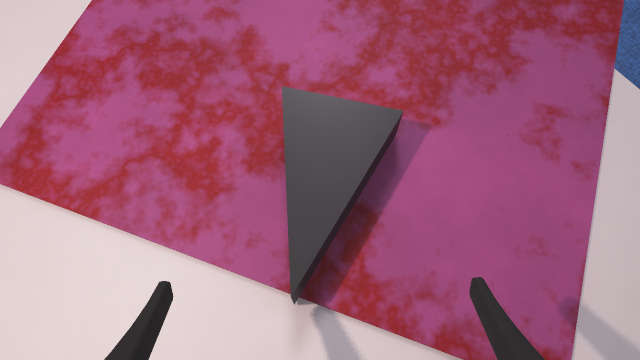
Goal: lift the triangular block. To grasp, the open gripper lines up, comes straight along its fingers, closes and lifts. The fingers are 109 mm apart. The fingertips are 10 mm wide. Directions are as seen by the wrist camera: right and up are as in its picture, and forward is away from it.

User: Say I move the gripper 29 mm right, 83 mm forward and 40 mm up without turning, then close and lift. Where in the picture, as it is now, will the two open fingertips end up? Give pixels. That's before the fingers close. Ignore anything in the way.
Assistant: (275, 179) and (473, 177)

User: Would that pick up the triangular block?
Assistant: Yes.

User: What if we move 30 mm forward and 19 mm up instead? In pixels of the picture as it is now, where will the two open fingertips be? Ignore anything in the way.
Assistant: (195, 228) and (448, 225)

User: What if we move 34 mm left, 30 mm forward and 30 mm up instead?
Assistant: (117, 202) and (369, 199)
